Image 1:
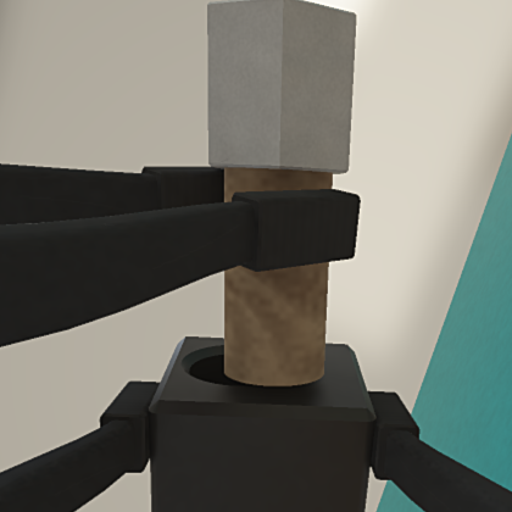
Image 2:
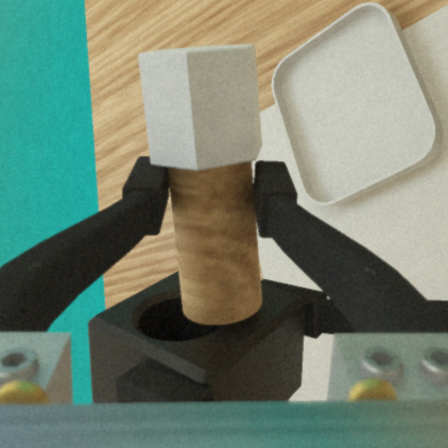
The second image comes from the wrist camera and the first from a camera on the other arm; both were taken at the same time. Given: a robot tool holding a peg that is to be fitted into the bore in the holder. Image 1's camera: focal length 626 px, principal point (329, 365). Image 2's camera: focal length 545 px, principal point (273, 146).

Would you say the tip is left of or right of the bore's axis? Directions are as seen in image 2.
right
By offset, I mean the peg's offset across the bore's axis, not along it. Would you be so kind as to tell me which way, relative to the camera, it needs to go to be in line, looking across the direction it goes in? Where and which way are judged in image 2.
Toward the camera
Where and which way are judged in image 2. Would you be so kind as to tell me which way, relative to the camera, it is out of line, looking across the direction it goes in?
Away from the camera
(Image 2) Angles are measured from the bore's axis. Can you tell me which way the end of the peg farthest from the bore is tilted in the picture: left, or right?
Left
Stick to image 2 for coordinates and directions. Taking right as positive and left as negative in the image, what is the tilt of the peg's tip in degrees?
5°
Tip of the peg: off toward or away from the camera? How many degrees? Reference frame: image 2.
Toward, 3°
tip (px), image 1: (274, 370)
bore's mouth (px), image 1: (238, 363)
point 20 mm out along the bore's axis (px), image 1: (241, 288)
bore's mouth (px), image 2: (180, 313)
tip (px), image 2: (222, 303)
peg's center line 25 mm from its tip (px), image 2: (215, 227)
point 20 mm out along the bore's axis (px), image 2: (179, 252)
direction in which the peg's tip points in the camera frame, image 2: [0.06, 0.97, 0.21]
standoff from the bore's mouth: 2 mm
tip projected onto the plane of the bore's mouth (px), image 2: (222, 309)
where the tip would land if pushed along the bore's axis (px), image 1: (274, 378)
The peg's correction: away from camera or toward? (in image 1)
Away from the camera.
